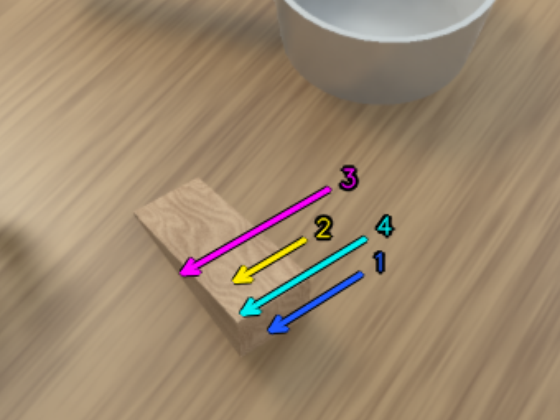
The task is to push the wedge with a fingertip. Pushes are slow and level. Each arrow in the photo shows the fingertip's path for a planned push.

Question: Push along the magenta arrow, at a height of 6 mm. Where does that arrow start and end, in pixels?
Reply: From (328, 189) to (183, 272)

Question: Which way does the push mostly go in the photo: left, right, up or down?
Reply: left

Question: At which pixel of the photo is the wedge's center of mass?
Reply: (232, 270)

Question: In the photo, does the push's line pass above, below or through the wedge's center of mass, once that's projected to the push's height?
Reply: Above it

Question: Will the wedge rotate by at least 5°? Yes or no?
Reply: Yes
